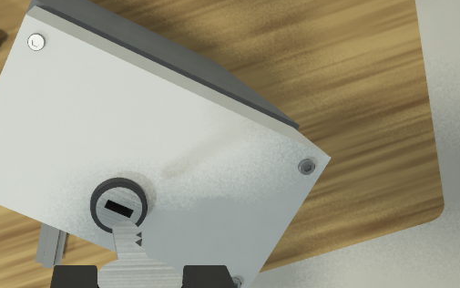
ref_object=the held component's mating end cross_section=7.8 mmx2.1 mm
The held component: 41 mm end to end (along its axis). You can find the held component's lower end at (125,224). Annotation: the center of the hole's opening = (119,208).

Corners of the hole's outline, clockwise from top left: (108,199), (133,210), (129,218), (104,207)
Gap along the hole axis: 10 mm
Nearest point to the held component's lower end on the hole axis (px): (121,223)
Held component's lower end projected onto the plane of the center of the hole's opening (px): (122,209)
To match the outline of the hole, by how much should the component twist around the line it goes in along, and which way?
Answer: Clockwise, 25°.
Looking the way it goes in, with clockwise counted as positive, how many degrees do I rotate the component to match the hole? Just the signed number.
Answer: +25
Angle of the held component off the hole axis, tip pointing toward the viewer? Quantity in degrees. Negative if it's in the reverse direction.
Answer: 1
